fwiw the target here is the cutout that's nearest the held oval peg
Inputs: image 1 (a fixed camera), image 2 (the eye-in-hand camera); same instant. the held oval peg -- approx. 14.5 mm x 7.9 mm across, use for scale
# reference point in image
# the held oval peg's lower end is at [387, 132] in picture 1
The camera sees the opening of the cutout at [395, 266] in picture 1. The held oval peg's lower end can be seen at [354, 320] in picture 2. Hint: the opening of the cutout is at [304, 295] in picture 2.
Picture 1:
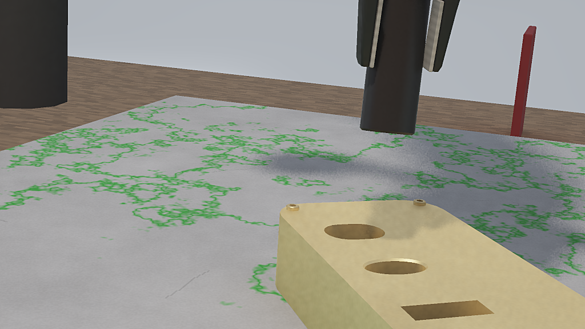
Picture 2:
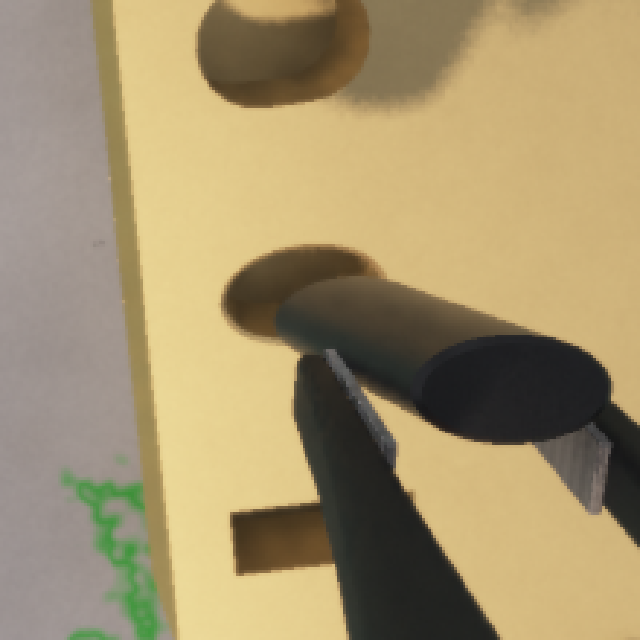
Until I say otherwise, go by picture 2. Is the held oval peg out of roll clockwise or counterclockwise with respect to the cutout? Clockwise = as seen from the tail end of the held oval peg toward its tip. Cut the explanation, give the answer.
clockwise
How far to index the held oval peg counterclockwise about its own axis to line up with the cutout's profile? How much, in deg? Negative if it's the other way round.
8
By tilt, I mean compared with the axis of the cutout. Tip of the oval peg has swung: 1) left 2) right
1
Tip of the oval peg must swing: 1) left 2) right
2
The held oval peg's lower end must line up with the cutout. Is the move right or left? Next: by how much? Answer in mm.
3.3 mm right
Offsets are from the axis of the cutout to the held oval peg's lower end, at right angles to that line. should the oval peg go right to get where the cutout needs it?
yes
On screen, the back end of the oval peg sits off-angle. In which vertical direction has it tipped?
Up
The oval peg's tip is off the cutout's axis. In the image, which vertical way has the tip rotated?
Down
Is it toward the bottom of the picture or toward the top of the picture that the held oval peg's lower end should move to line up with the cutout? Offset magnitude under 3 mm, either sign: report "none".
down
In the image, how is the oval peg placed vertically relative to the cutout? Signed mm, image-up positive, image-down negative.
+7.3 mm
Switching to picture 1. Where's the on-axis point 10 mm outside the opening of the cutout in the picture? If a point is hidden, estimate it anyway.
[399, 229]
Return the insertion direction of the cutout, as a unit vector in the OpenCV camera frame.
[-0.06, 0.97, 0.24]
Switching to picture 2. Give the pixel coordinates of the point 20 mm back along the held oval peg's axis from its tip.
[436, 356]
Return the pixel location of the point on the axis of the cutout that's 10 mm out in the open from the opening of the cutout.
[325, 323]
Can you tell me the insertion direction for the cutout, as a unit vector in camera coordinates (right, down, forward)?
[0.03, -0.25, 0.97]
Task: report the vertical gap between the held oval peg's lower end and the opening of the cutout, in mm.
33.3
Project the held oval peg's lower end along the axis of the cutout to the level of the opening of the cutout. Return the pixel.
[277, 227]
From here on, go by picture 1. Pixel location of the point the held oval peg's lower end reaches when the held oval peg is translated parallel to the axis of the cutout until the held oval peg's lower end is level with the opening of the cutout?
[375, 256]
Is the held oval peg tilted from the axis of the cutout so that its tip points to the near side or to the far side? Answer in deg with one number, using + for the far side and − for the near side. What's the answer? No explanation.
-10
